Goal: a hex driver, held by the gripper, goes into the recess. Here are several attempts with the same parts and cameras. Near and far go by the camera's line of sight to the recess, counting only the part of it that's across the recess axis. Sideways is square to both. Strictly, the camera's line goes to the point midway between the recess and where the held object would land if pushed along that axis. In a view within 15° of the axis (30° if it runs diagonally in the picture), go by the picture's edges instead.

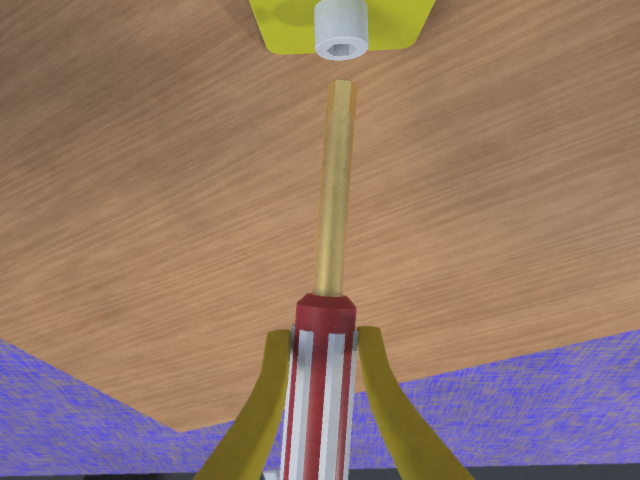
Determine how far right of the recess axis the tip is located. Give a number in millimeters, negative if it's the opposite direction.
-0.1
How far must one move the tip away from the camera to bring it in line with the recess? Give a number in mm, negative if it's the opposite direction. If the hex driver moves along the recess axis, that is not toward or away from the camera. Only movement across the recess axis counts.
0.1
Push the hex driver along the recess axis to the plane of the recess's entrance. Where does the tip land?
(341, 49)
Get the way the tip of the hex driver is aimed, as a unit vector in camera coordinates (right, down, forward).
[0.07, -1.00, 0.04]
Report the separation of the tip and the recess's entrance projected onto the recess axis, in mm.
10.7 mm

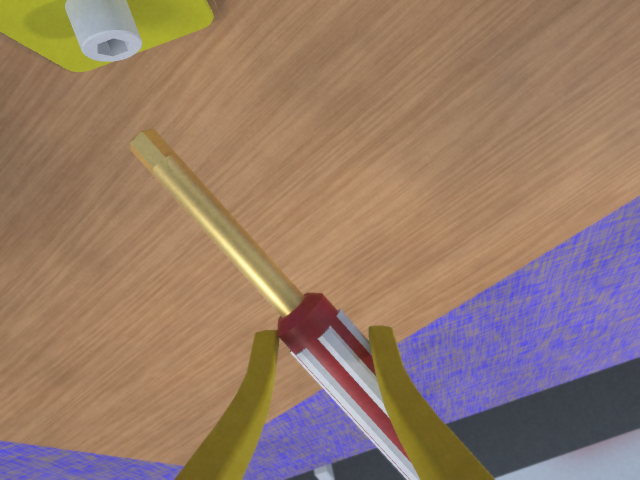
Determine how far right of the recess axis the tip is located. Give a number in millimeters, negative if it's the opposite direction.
-1.9
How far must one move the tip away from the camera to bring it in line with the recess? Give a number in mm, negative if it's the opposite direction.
4.0
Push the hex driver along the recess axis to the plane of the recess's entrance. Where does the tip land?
(103, 41)
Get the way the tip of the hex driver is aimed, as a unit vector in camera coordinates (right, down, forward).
[-0.66, -0.75, -0.09]
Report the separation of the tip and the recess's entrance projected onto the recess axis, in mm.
28.7 mm

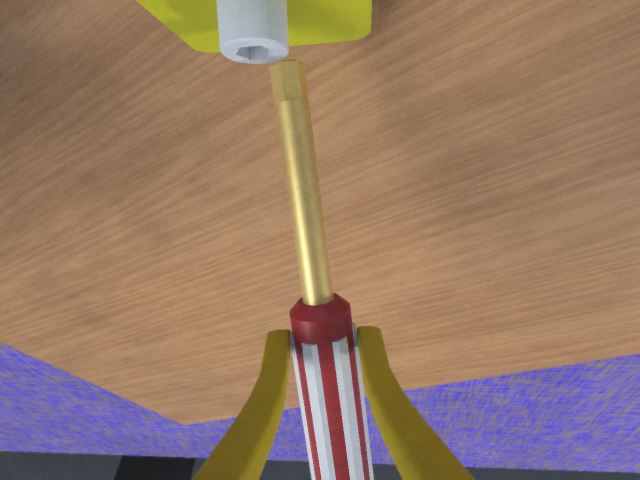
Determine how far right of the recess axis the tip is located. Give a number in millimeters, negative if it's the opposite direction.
7.8
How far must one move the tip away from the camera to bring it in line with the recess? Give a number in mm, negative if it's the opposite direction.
-5.7
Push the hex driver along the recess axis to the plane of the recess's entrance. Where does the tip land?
(286, 60)
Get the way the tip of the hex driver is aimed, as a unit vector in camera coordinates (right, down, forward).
[-0.12, -0.97, -0.22]
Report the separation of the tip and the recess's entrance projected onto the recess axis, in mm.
0.6 mm

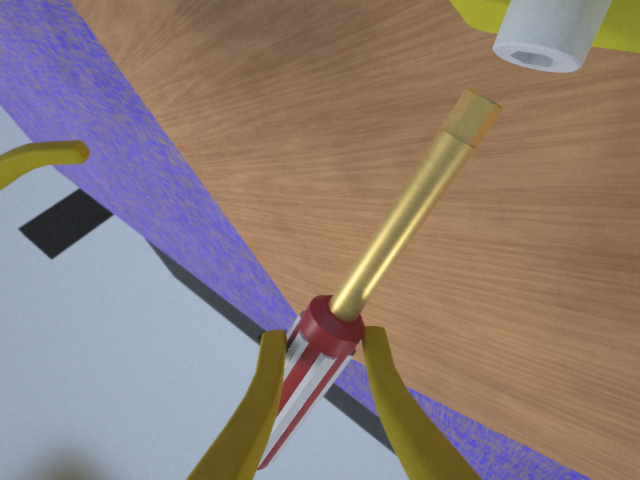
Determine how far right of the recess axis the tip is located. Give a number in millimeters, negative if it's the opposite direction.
-6.1
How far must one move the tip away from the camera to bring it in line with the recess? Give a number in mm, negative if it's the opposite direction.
-4.2
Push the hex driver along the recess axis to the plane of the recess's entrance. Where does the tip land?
(501, 57)
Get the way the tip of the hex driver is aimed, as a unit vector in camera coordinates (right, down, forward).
[0.45, -0.78, -0.44]
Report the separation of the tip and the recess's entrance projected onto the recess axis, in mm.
8.3 mm

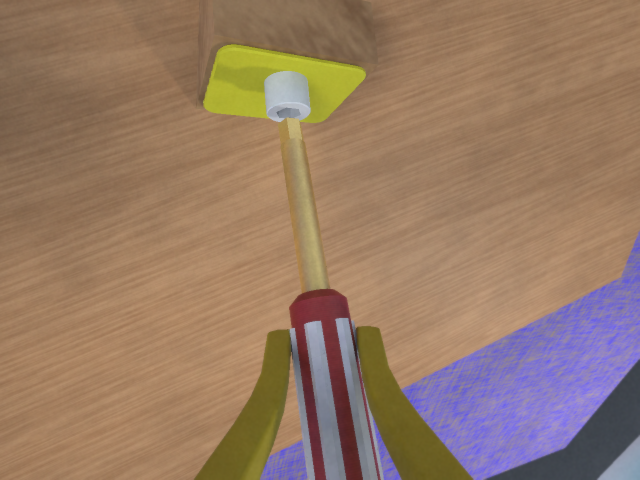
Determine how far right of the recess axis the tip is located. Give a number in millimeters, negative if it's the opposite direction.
0.0
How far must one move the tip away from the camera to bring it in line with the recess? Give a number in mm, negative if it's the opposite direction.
-0.1
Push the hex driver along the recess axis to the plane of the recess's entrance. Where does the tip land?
(288, 113)
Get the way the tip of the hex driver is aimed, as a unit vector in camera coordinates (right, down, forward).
[-0.16, -0.92, 0.35]
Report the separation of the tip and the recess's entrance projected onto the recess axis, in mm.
4.2 mm

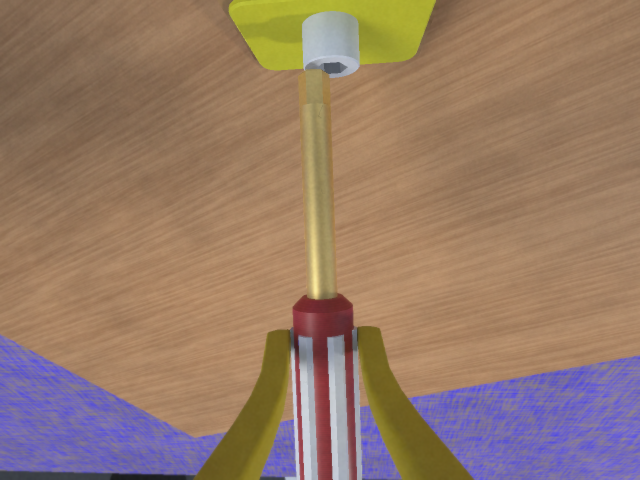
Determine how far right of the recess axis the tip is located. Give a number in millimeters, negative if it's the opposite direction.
-5.4
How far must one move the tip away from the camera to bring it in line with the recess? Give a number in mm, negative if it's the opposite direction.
1.4
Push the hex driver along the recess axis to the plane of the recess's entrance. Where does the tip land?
(313, 67)
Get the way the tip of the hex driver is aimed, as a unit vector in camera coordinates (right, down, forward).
[-0.04, -1.00, -0.06]
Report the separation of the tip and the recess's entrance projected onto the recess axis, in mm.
1.8 mm

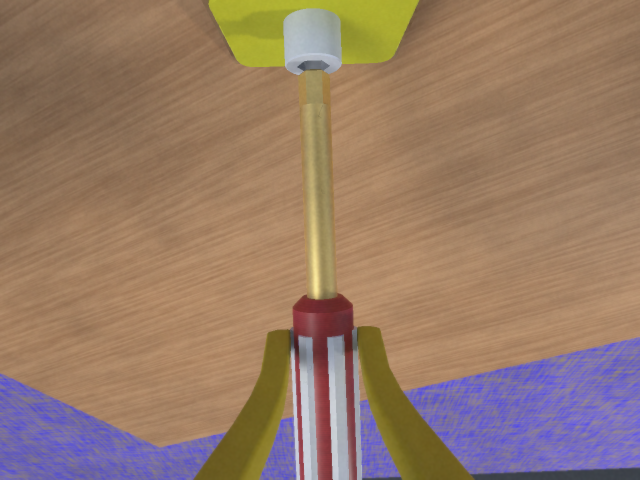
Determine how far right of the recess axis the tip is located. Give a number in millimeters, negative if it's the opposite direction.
0.0
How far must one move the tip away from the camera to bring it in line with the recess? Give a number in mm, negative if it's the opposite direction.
0.0
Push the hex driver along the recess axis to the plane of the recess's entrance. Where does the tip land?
(313, 66)
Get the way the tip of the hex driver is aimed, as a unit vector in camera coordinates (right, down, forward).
[-0.04, -1.00, -0.06]
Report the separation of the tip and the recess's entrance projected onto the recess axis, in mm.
2.1 mm

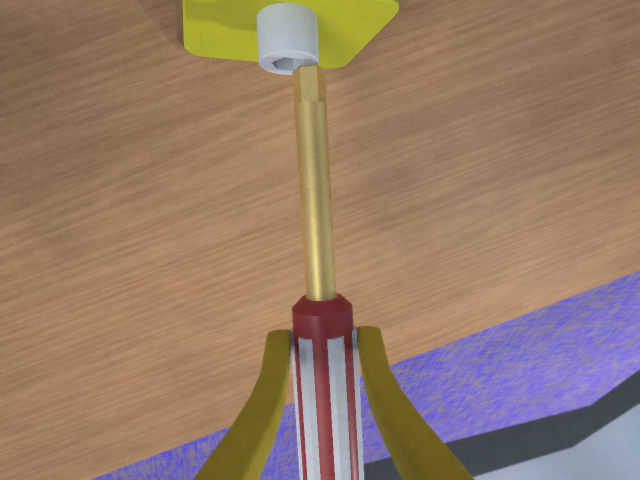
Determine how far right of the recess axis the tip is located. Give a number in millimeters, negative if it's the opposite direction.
5.5
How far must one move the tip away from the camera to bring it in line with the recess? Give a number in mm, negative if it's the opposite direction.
-1.4
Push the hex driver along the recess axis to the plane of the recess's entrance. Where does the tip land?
(308, 65)
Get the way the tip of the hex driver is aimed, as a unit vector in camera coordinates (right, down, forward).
[-0.06, -0.99, -0.11]
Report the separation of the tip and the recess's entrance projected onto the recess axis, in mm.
1.0 mm
